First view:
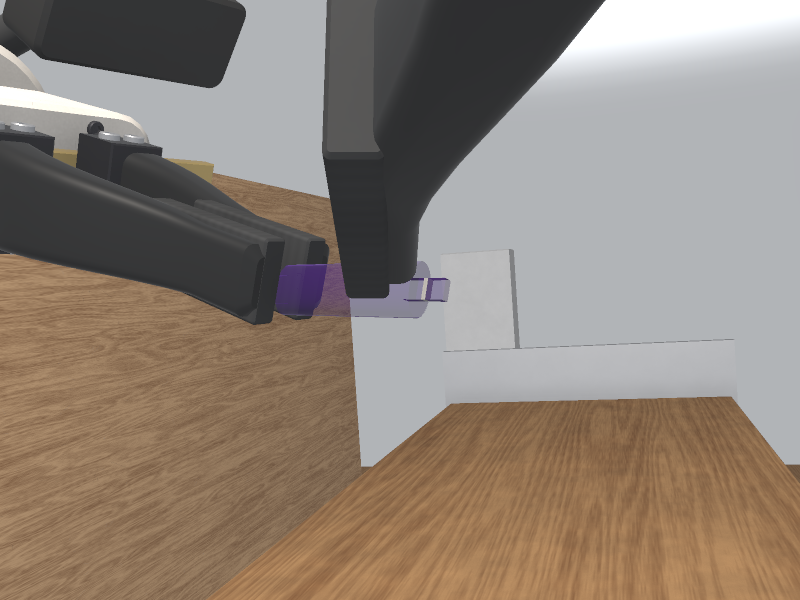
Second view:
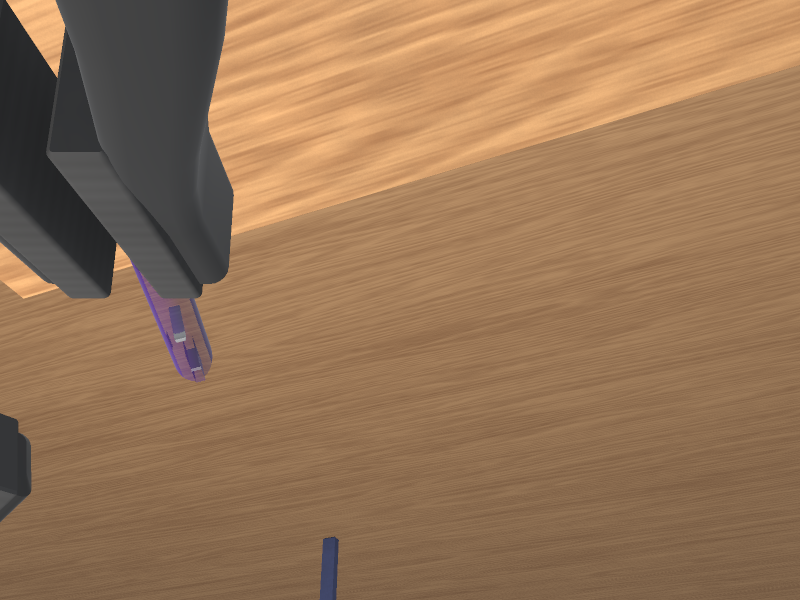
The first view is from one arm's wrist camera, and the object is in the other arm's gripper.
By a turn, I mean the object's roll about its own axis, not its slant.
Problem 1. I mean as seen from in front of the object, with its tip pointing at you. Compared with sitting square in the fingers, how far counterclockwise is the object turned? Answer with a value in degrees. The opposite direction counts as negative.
-18
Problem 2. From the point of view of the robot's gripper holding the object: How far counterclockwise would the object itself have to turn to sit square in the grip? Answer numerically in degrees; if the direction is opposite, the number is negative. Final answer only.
-18
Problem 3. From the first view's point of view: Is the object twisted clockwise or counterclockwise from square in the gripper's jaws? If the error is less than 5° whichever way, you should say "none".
Clockwise
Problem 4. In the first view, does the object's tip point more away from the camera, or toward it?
Toward
